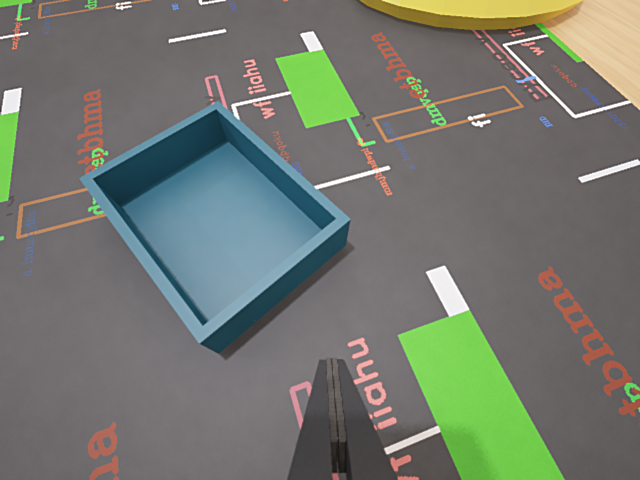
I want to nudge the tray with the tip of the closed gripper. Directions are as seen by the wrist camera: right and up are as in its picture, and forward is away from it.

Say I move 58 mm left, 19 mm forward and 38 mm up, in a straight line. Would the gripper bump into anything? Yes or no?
Yes

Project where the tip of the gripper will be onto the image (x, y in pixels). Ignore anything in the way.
(186, 257)

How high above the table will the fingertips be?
13 mm
